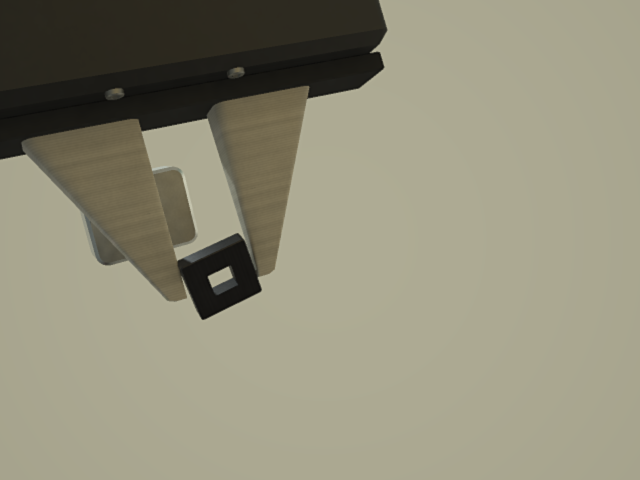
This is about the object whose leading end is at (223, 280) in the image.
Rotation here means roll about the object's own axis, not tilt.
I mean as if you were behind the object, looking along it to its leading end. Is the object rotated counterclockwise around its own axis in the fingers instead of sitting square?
No
